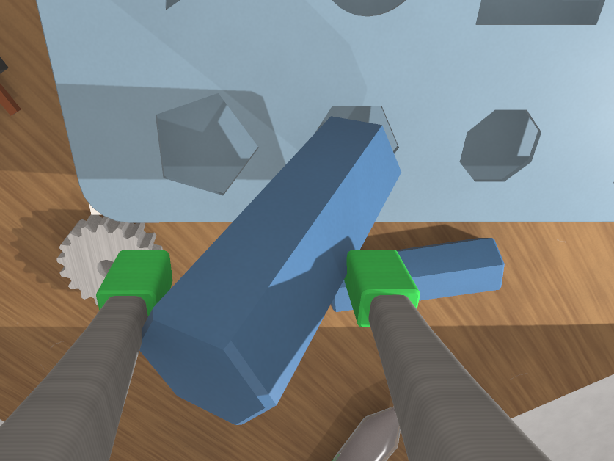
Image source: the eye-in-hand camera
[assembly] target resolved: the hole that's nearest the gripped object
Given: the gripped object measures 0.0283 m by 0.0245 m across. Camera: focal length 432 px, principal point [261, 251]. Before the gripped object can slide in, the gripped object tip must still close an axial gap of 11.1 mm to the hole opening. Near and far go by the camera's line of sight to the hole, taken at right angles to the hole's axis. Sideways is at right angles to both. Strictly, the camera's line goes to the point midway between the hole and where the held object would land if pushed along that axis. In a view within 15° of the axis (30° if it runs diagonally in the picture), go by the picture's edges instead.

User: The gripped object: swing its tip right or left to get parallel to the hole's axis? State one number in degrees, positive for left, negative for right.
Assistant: +29.0

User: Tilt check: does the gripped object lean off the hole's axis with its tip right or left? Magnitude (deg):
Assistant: right, 29.0 degrees

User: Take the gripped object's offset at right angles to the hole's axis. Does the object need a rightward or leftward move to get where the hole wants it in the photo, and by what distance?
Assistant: Rightward, 1.6 mm

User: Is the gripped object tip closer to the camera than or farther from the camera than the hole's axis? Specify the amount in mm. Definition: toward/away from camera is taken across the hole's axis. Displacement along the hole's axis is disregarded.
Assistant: closer, 1.1 mm

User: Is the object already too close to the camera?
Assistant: Yes

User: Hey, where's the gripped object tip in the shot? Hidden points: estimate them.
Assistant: [352, 159]

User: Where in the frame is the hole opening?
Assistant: [352, 147]

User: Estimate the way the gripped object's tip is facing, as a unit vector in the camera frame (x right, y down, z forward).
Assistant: [0.47, -0.59, 0.66]

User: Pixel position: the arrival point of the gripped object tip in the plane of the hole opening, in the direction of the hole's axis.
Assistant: [346, 147]
